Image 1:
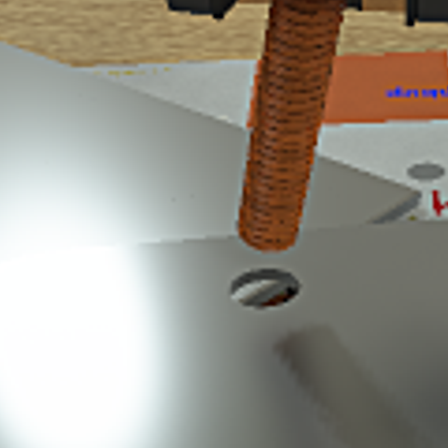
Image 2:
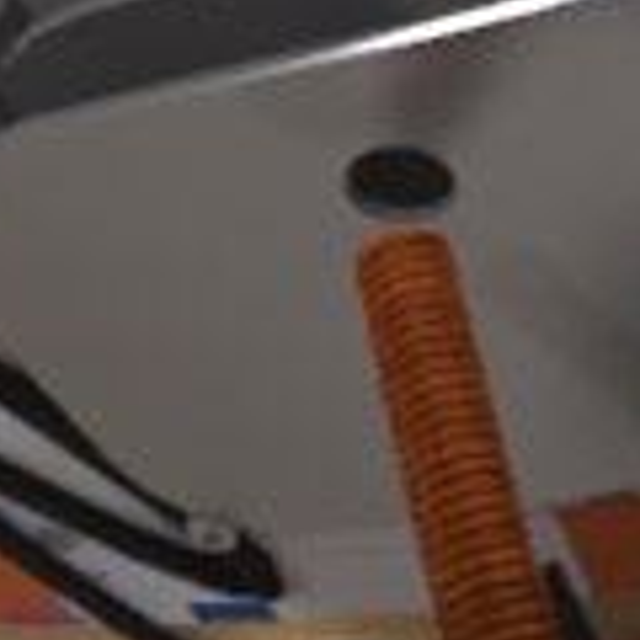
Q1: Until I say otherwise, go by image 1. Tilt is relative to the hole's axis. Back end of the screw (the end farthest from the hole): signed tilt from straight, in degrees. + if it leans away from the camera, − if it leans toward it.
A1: -14.2°
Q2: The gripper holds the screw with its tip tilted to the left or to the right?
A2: The tip is tilted to the left.
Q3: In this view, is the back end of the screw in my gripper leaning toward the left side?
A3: No
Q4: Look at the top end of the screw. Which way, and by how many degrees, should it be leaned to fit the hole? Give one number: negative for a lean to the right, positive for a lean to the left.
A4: +11.1°
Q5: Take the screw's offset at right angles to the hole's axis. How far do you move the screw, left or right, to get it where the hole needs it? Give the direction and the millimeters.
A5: 1 mm left
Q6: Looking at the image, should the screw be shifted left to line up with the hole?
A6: Yes
